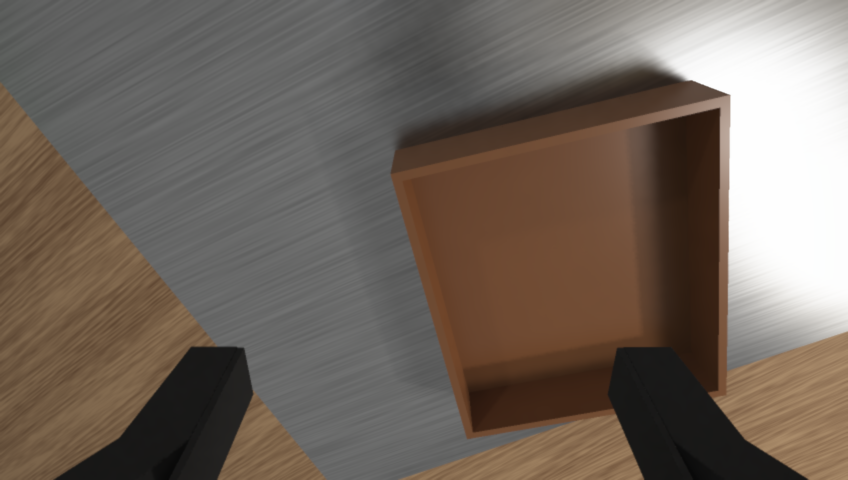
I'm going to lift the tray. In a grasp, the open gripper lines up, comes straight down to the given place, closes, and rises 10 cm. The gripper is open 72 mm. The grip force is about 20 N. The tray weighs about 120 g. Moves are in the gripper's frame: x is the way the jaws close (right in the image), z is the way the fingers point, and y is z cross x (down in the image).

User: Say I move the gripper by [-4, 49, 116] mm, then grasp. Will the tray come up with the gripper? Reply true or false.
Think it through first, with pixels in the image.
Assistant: Open fingertips: [338, 281] and [501, 281]
Their height above the table: 39 mm
Way in: clear.
Between the pads: nothing. They close 5 mm short of it.
Answer: false

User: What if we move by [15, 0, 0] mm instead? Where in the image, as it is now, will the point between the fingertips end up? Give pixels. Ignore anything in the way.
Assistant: [504, 371]

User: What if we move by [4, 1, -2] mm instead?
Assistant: [452, 380]

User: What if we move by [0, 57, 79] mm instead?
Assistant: [429, 348]

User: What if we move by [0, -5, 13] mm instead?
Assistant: [429, 312]
